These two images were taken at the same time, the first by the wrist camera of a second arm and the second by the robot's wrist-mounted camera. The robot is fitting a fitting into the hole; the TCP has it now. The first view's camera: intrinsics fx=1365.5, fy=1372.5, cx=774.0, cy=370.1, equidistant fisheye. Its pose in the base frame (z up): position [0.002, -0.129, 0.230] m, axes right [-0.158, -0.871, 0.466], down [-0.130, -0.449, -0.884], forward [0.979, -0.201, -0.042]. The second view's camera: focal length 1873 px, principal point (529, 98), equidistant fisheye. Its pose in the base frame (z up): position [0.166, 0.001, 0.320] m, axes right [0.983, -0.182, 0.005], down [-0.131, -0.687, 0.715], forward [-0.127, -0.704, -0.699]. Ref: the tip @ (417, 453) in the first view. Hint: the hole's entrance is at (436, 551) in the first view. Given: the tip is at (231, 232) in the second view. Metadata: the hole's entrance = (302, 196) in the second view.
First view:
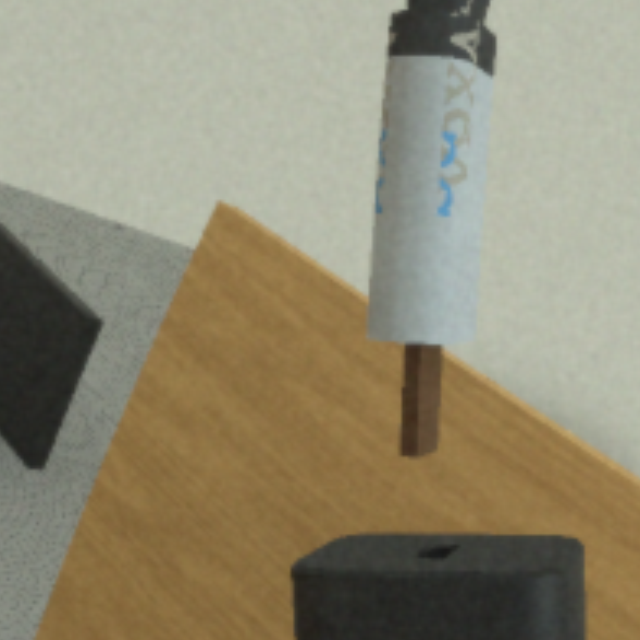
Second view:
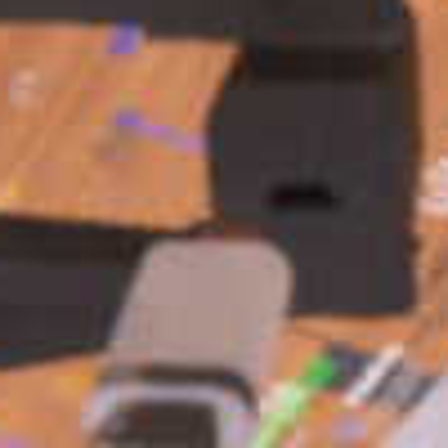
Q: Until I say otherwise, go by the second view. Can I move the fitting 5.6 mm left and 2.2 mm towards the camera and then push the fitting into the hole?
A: Not yet. That move goes the wrong way. Tilt the fitting's back end 4.0° towards the camera, pivoting on its tip. Twist it 2.3° counterclockwise, as seen from its back end. Move the fitting 5.6 mm right and 2.2 mm towards the camera. Then slide it straight in.
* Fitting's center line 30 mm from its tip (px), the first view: (439, 89)
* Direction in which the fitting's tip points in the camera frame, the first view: [-0.07, 1.00, 0.05]
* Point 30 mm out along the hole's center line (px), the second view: (266, 320)
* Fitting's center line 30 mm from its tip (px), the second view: (178, 391)
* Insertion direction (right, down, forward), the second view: [-0.01, -0.30, 0.95]
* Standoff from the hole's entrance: 9.2 mm
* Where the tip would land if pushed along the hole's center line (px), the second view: (243, 198)
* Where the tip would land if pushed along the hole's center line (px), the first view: (420, 563)
